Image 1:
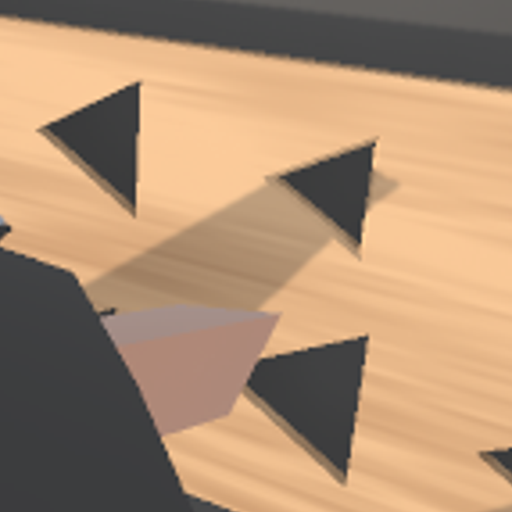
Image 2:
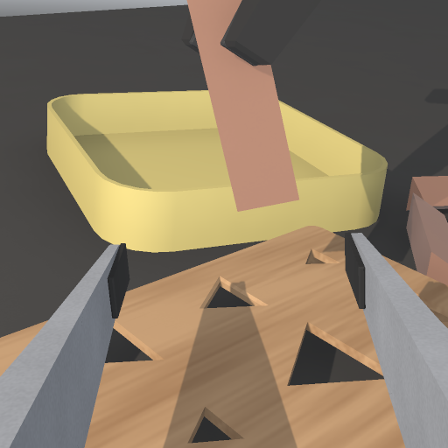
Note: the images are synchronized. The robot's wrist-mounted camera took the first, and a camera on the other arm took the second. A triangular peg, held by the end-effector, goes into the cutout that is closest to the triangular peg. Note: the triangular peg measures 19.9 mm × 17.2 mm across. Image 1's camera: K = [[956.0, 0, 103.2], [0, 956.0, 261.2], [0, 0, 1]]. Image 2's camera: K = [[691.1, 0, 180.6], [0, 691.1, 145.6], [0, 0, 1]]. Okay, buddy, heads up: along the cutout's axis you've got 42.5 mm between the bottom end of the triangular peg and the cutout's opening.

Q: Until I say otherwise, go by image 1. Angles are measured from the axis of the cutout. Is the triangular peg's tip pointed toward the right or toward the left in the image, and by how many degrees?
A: Toward the right, 11°

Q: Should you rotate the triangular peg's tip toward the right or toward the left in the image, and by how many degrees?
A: Toward the left, 11°

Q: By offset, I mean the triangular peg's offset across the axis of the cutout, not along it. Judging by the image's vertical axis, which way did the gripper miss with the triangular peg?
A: Down

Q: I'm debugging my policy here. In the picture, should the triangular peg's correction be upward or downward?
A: Upward

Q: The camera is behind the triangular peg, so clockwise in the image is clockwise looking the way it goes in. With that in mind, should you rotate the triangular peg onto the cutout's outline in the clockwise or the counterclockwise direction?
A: Rotate it in the counterclockwise direction.

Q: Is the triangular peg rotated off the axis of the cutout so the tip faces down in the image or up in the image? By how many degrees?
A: Down, 14 degrees

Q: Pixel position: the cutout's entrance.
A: (333, 192)

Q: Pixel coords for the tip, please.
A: (228, 344)

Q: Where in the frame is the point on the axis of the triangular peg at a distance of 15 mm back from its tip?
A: (170, 357)

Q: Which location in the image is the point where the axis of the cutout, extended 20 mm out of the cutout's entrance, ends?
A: (293, 226)

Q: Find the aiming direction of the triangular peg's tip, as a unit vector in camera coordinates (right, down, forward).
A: [0.67, -0.07, 0.74]

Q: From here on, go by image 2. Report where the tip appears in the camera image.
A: (267, 199)

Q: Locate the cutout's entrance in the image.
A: (229, 296)

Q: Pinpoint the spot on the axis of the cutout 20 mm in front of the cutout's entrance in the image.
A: (234, 245)

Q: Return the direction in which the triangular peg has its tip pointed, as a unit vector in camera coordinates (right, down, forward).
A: [0.24, 0.93, 0.26]

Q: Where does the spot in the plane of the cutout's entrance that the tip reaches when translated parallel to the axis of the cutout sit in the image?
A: (254, 312)

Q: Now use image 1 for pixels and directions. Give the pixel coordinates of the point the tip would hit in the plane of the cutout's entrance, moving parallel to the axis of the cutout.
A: (322, 254)
